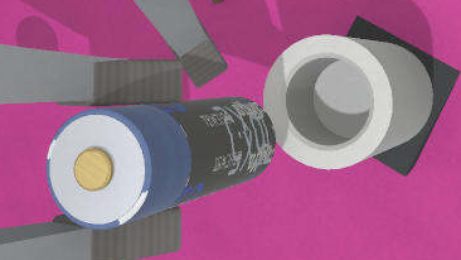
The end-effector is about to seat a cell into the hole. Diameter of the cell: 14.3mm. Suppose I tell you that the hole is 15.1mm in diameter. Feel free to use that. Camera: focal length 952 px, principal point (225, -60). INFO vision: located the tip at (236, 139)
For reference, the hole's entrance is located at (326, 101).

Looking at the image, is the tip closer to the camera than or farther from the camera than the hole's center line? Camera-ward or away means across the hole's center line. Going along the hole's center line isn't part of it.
farther
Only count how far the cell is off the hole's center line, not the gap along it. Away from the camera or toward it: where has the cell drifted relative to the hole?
Away from it
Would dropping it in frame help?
No
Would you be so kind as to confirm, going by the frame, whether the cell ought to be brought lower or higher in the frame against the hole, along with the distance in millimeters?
Higher, 3.6 mm
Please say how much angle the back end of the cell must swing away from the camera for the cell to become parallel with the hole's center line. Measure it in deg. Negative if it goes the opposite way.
0
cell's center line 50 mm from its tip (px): (96, 168)
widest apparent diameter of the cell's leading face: 86 px
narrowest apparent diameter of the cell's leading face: 79 px
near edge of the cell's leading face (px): (275, 132)
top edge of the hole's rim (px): (318, 58)
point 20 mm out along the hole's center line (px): (294, 105)
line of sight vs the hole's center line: 14°
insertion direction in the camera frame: [0.34, 0.13, 0.93]
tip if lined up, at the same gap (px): (315, 102)
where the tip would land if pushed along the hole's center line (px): (250, 136)
